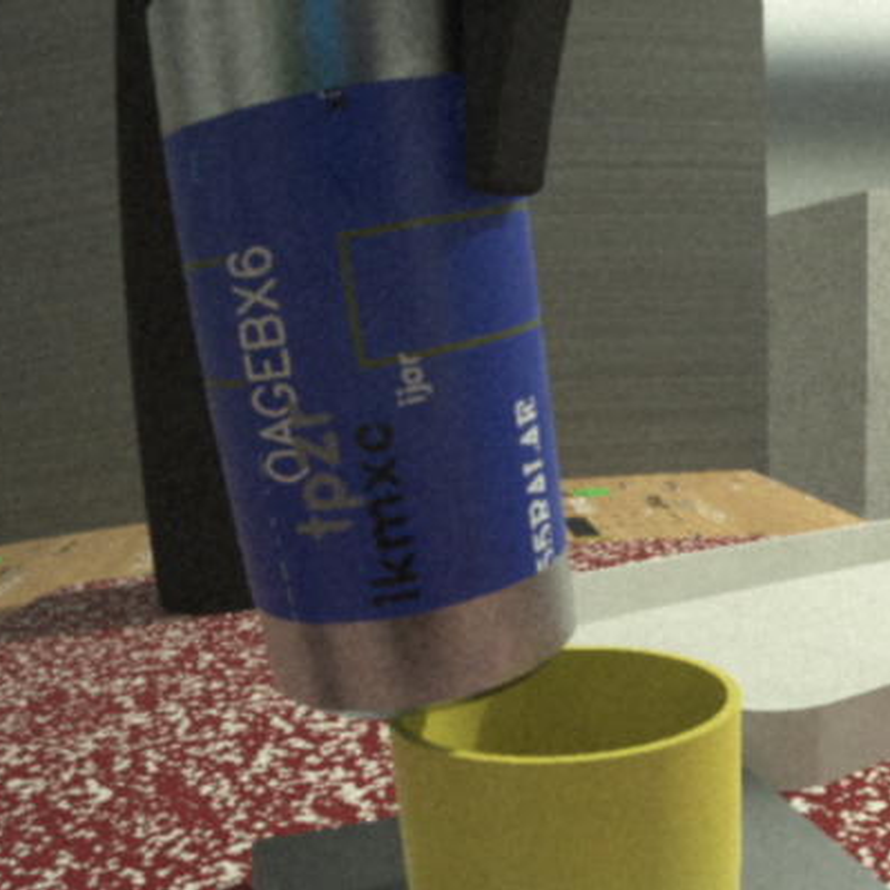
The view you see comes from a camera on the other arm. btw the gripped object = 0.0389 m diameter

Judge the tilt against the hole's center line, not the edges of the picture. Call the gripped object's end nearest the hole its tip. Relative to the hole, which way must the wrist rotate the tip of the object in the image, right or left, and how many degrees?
Left, 4.9 degrees
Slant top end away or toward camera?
away
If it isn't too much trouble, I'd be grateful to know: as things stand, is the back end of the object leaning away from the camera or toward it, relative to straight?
Toward
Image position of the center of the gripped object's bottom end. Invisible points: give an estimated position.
(426, 654)
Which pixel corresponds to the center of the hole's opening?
(563, 695)
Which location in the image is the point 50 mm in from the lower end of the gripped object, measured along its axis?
(358, 256)
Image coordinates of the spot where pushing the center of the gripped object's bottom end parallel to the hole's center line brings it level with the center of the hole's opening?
(431, 699)
